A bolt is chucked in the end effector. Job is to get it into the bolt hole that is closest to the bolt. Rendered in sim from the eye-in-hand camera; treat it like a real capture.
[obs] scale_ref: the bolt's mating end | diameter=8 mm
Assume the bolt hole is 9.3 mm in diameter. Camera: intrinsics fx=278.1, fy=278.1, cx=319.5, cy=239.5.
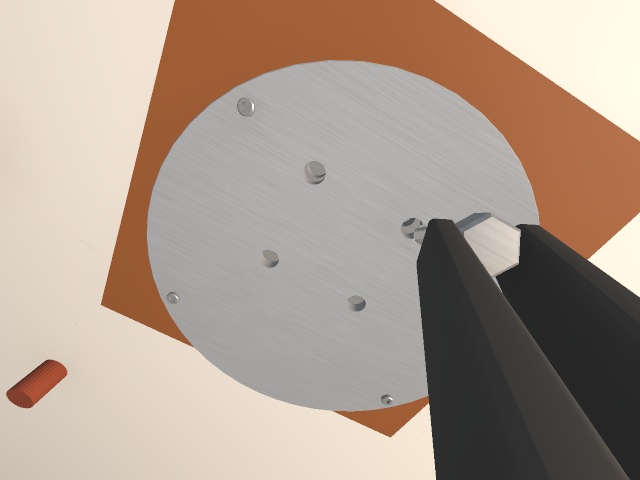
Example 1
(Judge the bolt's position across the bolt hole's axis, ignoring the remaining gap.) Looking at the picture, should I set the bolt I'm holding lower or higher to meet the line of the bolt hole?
lower
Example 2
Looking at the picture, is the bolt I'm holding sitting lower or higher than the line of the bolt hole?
higher
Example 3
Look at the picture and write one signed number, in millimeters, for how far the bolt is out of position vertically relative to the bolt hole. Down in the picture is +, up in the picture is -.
-2.0 mm
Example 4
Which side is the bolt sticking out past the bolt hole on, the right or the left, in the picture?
right
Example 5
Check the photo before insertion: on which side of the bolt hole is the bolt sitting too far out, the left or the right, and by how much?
The right, 1.6 mm
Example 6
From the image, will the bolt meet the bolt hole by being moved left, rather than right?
Yes
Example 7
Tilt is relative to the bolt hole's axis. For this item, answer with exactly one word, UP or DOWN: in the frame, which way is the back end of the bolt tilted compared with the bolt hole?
UP
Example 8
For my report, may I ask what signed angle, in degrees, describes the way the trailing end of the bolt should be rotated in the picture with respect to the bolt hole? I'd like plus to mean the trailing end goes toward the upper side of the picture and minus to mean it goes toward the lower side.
-19°
